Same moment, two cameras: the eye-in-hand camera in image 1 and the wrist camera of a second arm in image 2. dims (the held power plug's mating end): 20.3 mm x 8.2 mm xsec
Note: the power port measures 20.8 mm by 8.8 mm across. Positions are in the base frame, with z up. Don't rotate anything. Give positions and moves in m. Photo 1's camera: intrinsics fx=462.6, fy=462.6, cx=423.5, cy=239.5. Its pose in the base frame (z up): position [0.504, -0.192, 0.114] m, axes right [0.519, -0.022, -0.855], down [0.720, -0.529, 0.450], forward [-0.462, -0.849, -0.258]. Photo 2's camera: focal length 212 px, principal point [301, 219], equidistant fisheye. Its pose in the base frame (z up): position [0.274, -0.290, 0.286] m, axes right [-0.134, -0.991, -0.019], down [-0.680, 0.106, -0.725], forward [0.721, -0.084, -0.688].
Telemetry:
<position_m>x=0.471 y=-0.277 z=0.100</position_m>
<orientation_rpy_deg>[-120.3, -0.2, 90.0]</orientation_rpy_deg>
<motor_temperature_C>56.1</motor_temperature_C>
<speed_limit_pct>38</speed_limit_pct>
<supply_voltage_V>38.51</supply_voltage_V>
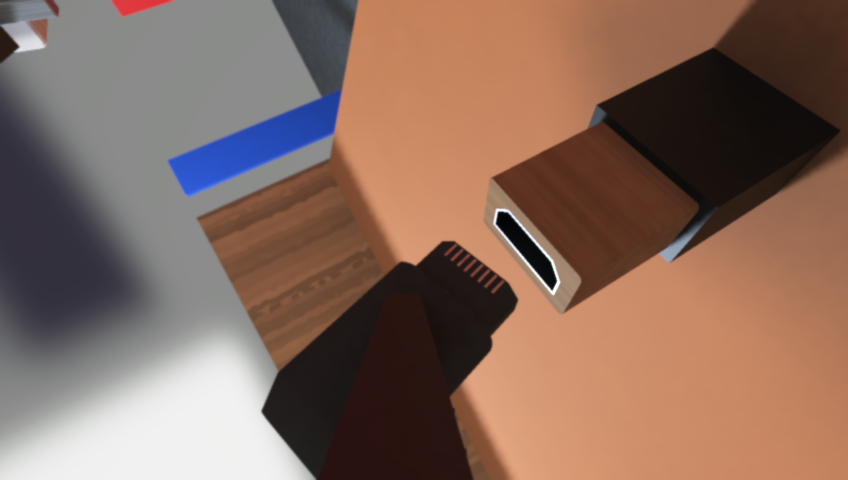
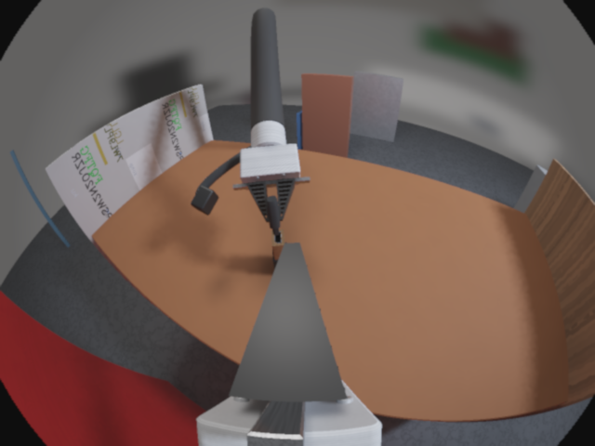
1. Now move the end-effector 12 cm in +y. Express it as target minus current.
x=0.000 y=0.120 z=0.000
